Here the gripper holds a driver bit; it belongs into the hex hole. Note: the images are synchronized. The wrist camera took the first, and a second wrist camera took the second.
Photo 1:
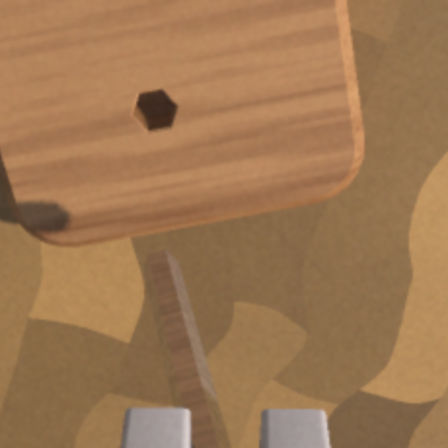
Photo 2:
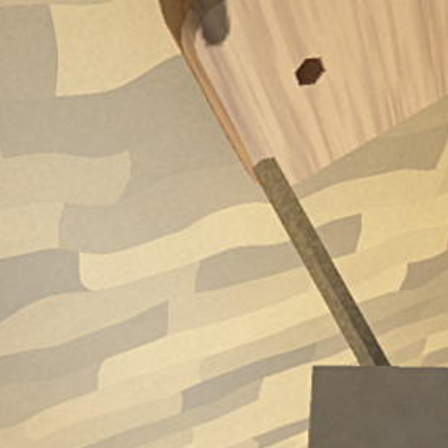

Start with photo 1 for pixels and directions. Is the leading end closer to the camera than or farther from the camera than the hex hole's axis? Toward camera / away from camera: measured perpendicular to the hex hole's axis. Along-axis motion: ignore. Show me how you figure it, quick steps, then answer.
Photo 1: leading end at [160, 265], hex hole at [154, 111]
Photo 2: leading end at [264, 165], hex hole at [310, 71]
Let g be the gap along the axis, d the offset away from photo 1's camera, and s the offset to the right in photo 1
s ≈ 1.8 mm
In photo 1 it looks 15.0 mm out along the axis: 0.32 g + 0.95 d - 0.02 s = 15.0
In photo 2 it looks 5.3 mm out along the axis: 0.76 g - 0.31 d + 0.57 s = 5.3
Solving: g = 10.6 mm, d = 12.2 mm
So: Farther
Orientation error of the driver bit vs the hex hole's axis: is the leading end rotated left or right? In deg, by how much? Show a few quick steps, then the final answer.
Leading end at [160, 265]
30 mm back along its center line: [202, 430]
If it were straight, that would be at [150, 426]
The difference has a component of 52.7 px right
At about 12.17 px/mm, that's 52.7 / 12.17 = 4.3 mm
Its tail end leans asin(4.3 / 30) = 8° that way, so its leading end points left
So: Left, 8 deg
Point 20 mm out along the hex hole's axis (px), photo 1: [147, 185]
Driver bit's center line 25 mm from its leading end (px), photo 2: [356, 330]
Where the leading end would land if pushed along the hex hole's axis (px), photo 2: [227, 108]
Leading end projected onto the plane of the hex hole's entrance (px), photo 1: [162, 222]
